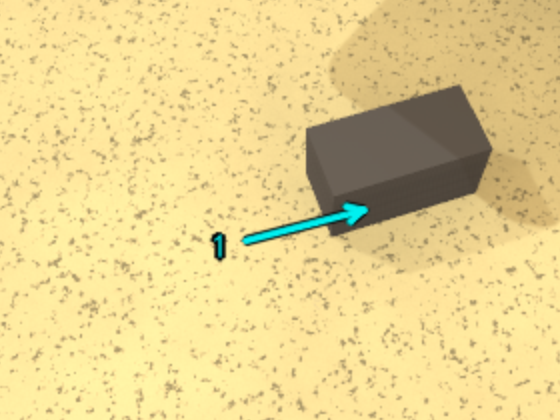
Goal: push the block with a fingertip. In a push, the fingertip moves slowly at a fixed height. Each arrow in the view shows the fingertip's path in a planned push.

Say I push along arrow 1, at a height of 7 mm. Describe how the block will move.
It slides, and turns counterclockwise by about 20° (seen from above).
